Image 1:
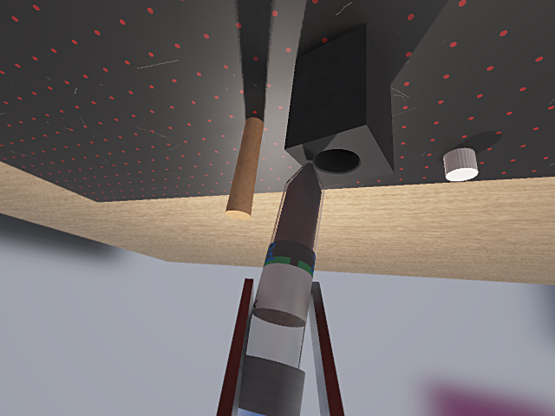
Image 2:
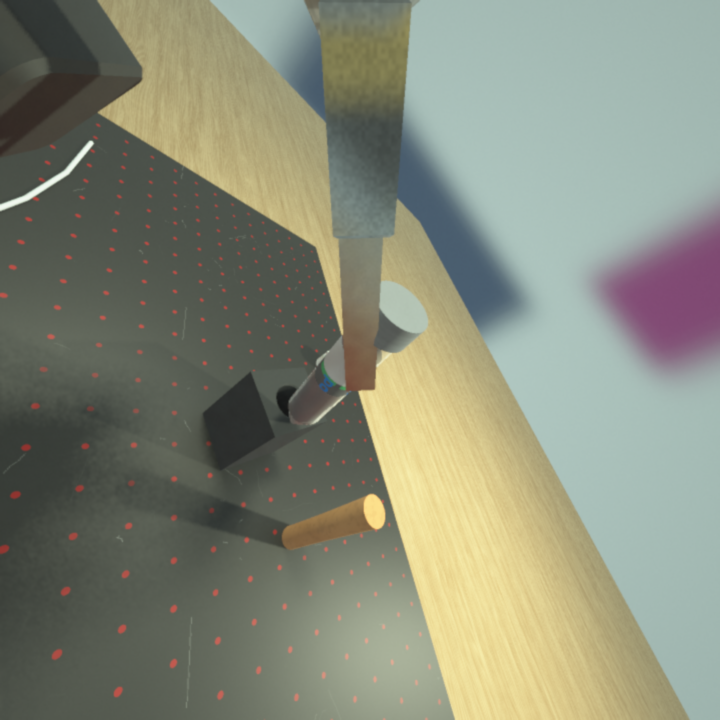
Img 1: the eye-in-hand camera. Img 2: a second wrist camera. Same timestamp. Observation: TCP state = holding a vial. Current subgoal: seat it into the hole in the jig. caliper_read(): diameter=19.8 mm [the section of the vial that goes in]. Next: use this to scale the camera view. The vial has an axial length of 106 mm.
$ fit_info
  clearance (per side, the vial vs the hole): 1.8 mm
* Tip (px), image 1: (309, 164)
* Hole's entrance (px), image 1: (336, 162)
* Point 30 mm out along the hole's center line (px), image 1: (334, 216)
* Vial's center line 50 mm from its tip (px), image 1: (292, 247)
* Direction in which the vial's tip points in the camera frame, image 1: [0.21, -0.79, 0.58]
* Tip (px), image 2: (294, 420)
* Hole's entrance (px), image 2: (292, 401)
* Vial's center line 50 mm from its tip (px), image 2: (331, 380)
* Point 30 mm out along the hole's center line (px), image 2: (324, 379)
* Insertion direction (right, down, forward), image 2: [-0.72, 0.48, 0.50]
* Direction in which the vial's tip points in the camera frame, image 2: [-0.51, 0.52, 0.68]
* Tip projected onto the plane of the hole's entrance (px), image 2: (291, 421)
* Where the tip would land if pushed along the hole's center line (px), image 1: (309, 161)

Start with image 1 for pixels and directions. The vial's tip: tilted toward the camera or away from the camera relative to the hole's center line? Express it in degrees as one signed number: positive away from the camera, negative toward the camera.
16

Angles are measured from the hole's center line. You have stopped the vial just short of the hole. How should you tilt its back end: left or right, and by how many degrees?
Right, 4°

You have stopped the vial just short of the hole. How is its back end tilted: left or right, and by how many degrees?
Left, 4°
